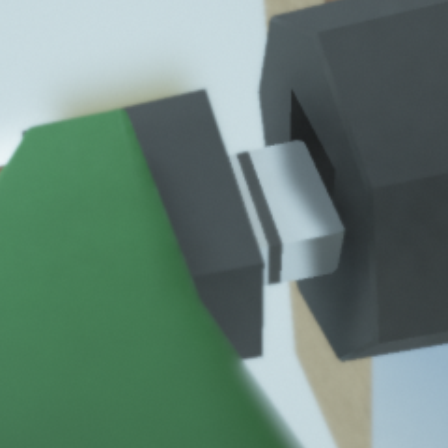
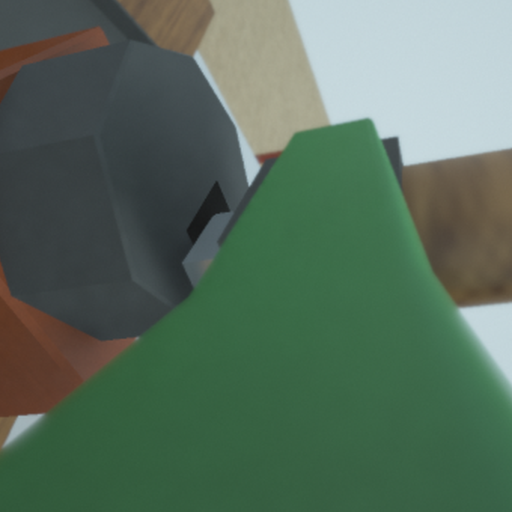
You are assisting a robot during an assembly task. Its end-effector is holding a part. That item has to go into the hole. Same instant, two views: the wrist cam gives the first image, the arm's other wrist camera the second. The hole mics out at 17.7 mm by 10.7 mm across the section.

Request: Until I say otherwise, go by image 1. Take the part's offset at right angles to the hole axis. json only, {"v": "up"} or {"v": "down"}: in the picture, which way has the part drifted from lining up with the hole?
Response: {"v": "down"}

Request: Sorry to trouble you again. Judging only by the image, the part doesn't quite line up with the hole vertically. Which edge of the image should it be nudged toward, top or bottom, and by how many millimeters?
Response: Top, 6.6 mm

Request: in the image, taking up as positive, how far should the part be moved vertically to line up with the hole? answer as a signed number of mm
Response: +6.6 mm

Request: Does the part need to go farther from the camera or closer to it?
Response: Farther from the camera, by 6.8 mm.

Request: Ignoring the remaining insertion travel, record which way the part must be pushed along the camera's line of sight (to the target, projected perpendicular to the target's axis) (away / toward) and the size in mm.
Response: Away, 6.8 mm

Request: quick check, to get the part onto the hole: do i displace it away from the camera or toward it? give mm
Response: away from the camera, 6.8 mm
